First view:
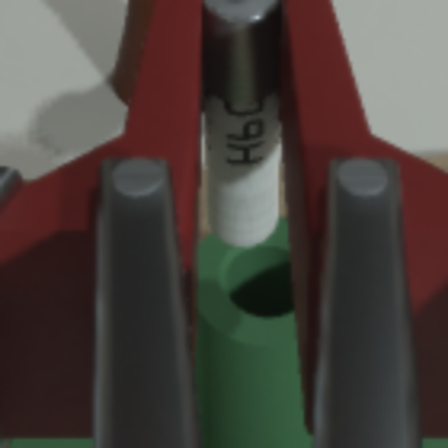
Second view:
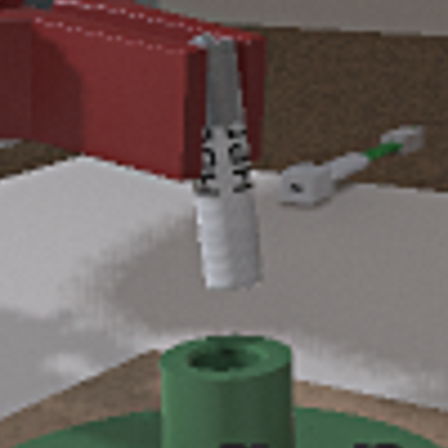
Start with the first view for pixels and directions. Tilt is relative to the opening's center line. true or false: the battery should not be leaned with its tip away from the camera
true
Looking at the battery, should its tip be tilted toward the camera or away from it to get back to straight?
toward
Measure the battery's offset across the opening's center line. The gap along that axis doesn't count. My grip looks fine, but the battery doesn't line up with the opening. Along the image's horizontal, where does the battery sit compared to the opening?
To the left of it.
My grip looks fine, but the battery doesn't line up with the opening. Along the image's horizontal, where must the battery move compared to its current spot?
To the right of it.
